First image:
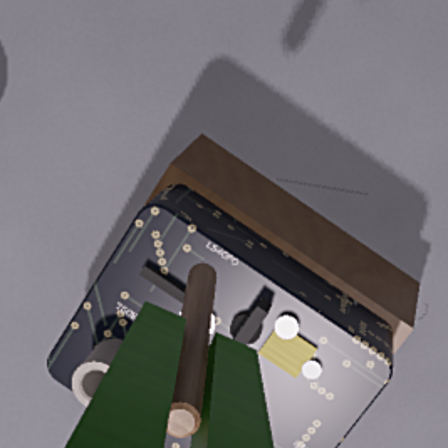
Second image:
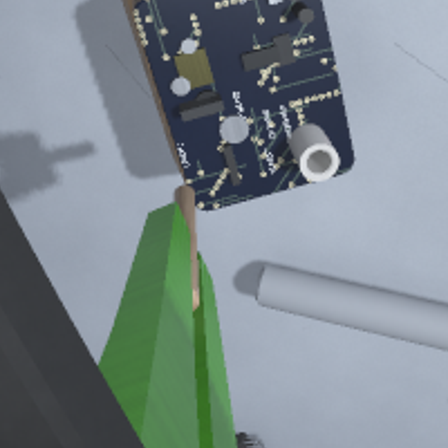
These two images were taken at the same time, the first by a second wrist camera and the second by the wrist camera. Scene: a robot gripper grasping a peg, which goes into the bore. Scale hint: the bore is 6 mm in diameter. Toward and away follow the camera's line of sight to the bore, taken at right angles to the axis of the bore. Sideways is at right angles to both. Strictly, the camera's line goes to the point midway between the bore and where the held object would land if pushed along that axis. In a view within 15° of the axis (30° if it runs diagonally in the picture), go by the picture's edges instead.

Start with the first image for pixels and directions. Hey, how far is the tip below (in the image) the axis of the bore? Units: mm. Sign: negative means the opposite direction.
-23.9

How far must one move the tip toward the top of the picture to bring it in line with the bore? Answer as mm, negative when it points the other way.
-23.9

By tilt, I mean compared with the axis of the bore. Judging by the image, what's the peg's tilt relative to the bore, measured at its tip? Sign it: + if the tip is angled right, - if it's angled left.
-7.6°

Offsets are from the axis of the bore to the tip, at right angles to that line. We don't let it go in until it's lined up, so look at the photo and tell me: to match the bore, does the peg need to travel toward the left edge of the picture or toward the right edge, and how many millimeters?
Toward the left edge, 21.6 mm

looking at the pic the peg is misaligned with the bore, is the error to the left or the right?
to the right

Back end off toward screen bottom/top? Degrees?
Toward screen bottom, 3.6°
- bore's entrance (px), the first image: [96, 386]
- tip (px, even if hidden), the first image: [202, 275]
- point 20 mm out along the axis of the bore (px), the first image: [62, 430]
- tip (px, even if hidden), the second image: [184, 194]
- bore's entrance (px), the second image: [319, 162]
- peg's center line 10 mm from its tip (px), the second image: [184, 209]
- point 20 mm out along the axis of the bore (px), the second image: [340, 201]
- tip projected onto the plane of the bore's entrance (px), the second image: [182, 181]
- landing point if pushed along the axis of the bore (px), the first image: [210, 264]

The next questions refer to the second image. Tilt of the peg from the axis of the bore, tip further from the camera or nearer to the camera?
further
